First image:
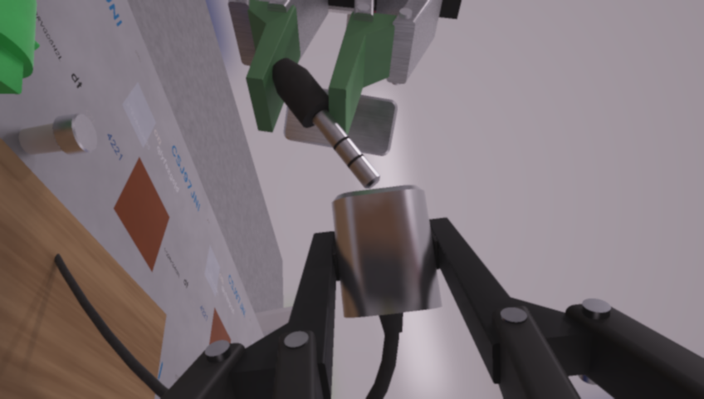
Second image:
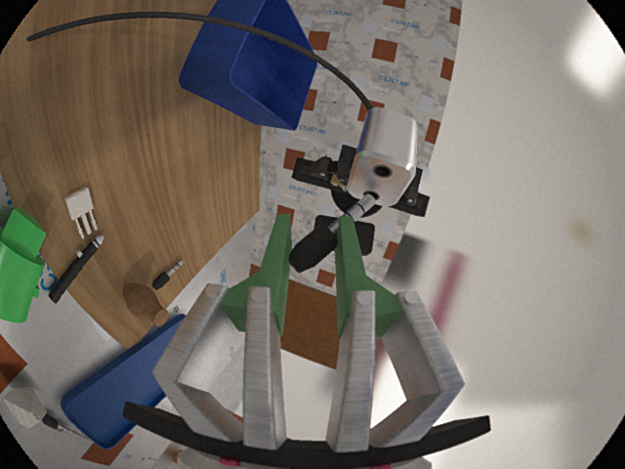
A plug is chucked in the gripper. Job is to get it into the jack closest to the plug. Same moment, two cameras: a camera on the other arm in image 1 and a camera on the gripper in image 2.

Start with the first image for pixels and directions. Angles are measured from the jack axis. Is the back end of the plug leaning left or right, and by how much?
Left, 30.7°

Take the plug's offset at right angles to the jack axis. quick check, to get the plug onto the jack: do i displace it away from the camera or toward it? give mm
toward the camera, 3.2 mm

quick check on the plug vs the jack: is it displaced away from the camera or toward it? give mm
away from the camera, 3.2 mm

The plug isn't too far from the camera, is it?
Yes, it is.
